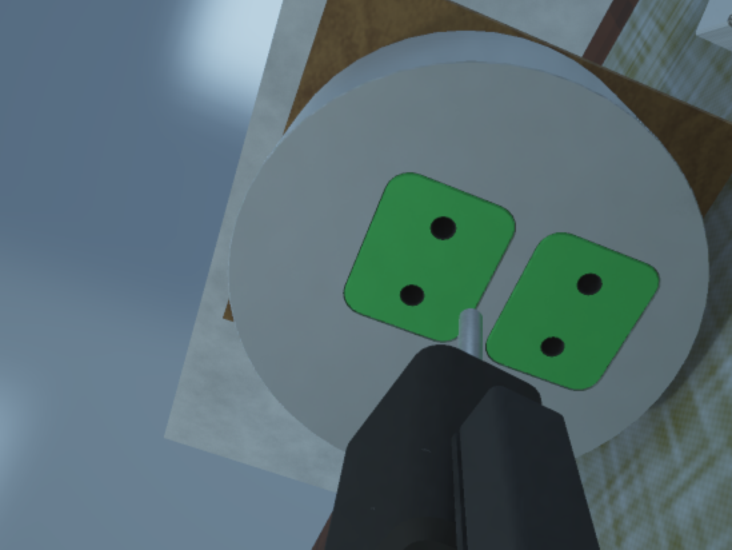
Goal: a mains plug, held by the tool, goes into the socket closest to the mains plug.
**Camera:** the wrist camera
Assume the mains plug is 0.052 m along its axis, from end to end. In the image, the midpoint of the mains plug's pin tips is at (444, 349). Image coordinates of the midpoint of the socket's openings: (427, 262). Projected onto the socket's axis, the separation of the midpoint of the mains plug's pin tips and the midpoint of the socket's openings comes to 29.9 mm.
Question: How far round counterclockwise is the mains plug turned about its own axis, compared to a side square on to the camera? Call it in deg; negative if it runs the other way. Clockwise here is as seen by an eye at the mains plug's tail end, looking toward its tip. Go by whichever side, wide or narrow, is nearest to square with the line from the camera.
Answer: -28
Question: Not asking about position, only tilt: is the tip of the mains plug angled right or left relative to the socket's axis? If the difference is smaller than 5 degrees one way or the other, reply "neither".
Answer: neither
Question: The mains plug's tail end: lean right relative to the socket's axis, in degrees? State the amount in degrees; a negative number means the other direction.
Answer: -2
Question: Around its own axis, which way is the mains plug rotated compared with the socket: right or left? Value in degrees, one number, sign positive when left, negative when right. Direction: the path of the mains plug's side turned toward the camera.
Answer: -8
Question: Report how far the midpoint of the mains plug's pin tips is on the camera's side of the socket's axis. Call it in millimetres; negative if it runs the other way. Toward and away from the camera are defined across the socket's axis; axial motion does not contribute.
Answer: -3.1
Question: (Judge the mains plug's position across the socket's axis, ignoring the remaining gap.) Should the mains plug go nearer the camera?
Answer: Yes
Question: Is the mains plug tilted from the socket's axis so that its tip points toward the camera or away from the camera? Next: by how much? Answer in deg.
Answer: toward, 6 degrees
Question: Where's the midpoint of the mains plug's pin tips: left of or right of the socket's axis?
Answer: right
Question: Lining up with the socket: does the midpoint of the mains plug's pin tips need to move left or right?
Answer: left
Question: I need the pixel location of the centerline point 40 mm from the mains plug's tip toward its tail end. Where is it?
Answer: (432, 535)
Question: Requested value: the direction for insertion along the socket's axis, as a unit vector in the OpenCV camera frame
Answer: [0.03, -0.42, 0.91]
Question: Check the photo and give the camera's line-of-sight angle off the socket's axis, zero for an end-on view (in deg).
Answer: 28 degrees
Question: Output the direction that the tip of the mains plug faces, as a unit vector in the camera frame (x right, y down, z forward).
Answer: [0.07, -0.51, 0.86]
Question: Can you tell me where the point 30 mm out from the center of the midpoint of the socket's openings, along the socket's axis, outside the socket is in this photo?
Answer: (423, 335)
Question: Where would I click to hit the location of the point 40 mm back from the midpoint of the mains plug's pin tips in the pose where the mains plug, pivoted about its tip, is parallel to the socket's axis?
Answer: (445, 516)
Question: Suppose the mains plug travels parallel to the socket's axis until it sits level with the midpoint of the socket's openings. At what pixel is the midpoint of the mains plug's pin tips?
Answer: (444, 274)
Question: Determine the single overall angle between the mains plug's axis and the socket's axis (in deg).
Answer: 6 degrees
